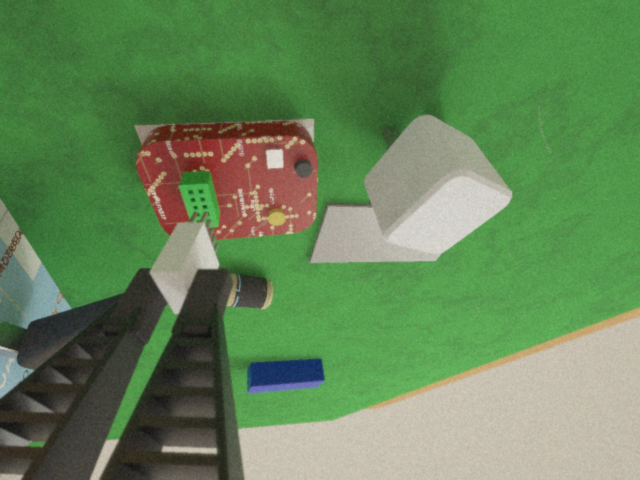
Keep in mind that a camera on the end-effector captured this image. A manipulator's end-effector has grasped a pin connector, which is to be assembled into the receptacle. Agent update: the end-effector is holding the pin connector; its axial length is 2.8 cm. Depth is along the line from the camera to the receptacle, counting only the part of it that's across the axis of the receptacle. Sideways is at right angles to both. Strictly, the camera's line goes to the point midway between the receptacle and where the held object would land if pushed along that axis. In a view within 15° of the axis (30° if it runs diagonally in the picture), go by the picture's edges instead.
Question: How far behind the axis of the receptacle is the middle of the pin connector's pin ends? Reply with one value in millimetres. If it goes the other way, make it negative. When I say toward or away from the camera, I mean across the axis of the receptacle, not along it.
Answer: -3.0

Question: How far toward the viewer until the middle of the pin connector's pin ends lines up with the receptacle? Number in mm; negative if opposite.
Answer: -3.0

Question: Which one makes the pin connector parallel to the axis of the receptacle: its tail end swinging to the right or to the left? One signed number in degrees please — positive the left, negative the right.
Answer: -11

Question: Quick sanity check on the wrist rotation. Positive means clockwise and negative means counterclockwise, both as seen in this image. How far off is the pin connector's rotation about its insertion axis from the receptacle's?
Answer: -4°

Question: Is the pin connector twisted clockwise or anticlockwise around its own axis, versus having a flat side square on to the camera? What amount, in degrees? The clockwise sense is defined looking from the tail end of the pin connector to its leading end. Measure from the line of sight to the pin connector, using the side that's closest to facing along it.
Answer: 33° anticlockwise
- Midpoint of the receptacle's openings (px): [200, 207]
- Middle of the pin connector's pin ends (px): [207, 229]
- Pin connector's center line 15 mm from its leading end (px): [192, 260]
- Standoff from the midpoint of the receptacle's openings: 14.8 mm
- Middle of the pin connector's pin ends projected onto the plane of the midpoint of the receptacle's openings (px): [210, 202]
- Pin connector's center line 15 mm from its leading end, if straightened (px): [202, 261]
